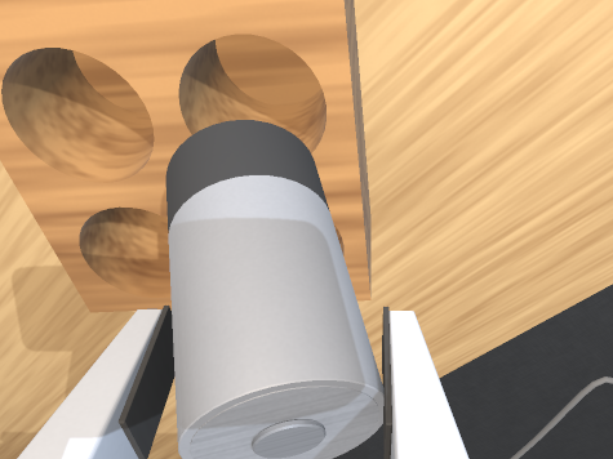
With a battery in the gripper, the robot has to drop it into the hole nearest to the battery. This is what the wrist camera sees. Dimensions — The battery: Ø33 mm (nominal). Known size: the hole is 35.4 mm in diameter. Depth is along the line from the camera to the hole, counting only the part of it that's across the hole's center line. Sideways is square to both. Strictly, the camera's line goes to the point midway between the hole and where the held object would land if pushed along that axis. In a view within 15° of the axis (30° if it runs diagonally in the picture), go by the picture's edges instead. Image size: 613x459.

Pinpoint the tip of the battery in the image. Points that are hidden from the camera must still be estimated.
(243, 182)
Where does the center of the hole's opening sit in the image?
(253, 110)
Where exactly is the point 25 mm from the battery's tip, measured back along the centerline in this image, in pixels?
(258, 265)
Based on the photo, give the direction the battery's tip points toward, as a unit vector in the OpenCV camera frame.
[-0.25, -0.76, 0.60]
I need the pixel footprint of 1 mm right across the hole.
4.3
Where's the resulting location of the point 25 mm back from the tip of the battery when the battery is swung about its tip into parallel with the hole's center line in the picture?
(221, 253)
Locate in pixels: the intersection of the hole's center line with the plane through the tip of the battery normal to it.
(238, 151)
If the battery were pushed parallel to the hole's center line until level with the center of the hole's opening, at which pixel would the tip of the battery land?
(257, 138)
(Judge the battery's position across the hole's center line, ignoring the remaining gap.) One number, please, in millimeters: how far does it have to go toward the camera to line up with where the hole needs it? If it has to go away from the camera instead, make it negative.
+6.9 mm
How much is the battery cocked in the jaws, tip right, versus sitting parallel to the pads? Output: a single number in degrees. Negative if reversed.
-14.9
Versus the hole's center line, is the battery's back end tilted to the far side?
Yes
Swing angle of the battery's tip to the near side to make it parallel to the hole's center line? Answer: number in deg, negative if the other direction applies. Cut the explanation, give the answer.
-2.2
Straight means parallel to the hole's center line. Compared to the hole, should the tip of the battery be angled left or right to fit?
Right.
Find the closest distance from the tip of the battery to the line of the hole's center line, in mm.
7.6 mm
